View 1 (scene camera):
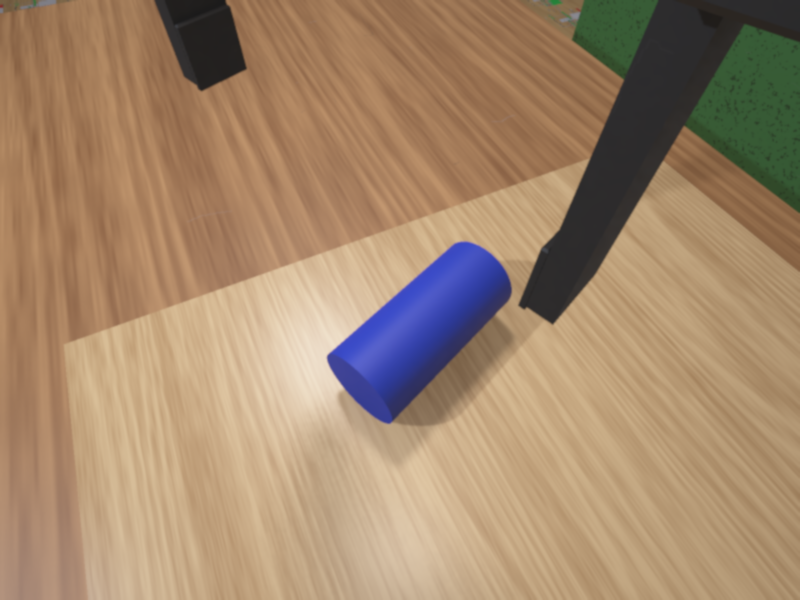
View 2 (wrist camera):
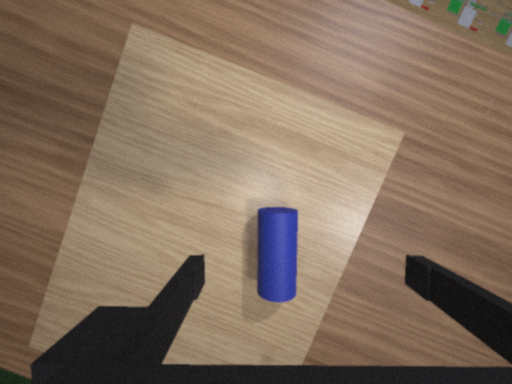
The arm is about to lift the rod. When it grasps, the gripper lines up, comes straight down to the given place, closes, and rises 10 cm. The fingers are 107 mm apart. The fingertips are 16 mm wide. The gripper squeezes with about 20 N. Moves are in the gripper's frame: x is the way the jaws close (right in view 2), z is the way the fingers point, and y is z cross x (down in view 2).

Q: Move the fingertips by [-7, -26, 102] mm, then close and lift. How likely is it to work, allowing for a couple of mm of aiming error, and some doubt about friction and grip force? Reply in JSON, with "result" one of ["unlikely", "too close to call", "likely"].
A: {"result": "unlikely"}

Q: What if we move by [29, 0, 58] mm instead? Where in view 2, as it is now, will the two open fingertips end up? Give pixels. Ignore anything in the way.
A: [258, 238] and [397, 238]
